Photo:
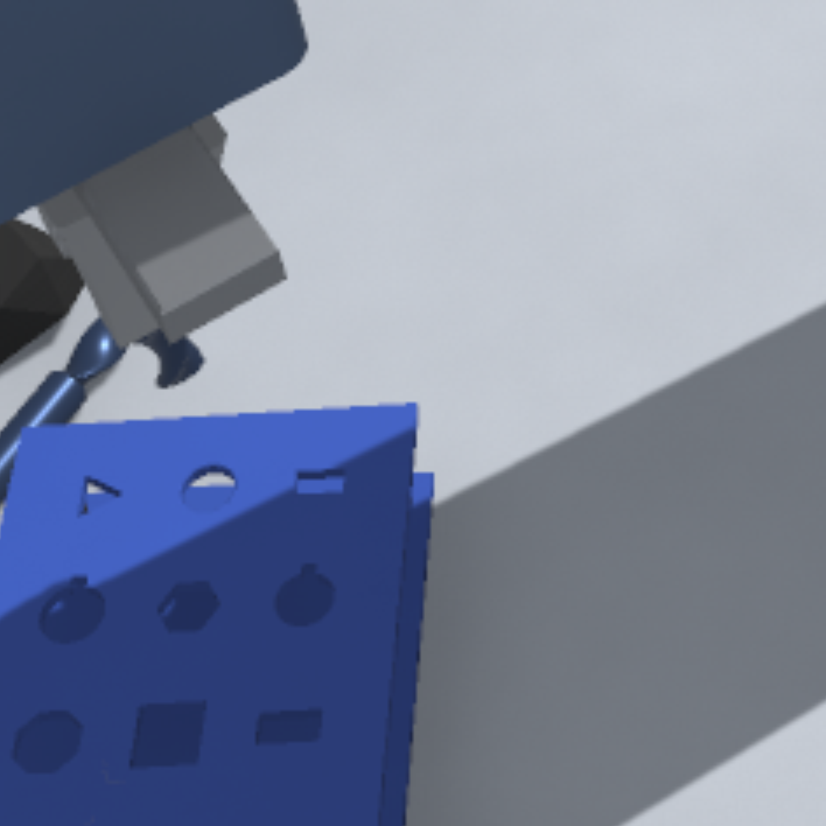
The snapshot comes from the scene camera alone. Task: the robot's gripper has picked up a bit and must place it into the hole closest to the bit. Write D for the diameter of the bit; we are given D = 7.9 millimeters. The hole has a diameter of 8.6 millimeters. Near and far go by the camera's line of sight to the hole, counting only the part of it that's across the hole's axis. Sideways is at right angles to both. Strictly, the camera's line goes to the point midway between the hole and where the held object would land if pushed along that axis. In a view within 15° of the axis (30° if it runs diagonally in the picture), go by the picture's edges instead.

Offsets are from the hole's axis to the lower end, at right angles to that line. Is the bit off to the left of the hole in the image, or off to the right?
It's off to the right.

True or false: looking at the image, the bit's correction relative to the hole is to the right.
False

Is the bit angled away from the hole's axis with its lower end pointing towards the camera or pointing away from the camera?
away

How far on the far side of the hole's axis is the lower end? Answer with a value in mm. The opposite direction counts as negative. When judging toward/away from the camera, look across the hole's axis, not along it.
-4.5

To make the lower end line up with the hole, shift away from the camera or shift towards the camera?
away

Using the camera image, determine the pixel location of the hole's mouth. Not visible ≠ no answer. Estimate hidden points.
(207, 488)

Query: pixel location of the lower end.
(179, 371)

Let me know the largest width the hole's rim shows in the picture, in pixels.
57 px

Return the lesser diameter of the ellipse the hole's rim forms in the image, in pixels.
44 px

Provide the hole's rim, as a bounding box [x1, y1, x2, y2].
[180, 465, 234, 511]

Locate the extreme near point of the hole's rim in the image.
(214, 509)

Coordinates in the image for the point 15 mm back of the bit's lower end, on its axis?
(162, 338)

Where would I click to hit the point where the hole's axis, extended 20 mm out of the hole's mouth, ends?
(183, 412)

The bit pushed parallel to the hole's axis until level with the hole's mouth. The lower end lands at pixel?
(222, 507)
